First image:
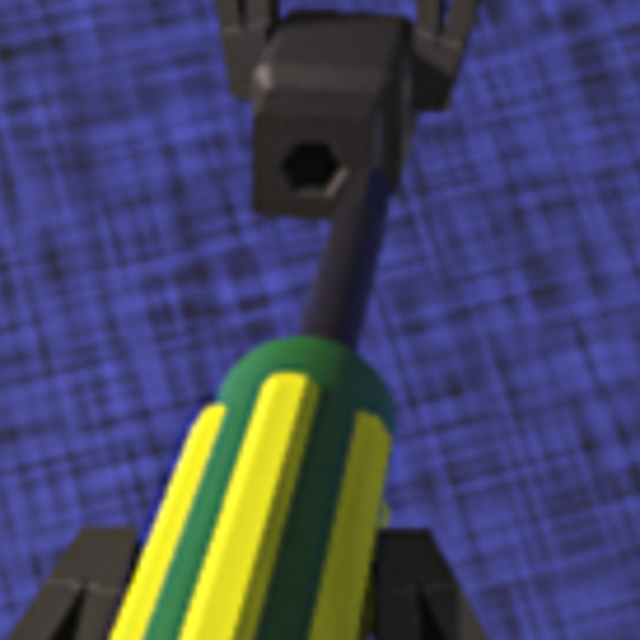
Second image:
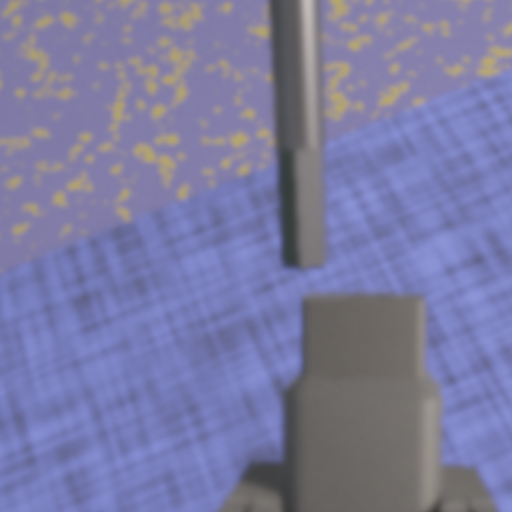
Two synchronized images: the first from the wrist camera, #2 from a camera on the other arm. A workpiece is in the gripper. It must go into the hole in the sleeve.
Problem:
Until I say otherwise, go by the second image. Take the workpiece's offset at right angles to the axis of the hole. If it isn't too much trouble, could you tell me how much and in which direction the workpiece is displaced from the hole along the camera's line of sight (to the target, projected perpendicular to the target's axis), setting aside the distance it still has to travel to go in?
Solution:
0.7 mm away from the camera
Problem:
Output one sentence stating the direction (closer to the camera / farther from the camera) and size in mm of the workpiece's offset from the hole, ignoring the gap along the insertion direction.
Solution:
The workpiece is 0.7 mm farther from the camera.
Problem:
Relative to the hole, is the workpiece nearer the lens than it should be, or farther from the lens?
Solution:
Farther
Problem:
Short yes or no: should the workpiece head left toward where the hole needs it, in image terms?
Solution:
No
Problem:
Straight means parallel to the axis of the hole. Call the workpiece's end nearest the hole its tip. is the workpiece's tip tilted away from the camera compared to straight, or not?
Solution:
yes
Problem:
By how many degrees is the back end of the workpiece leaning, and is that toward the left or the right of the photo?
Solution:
2.5°, toward the left.
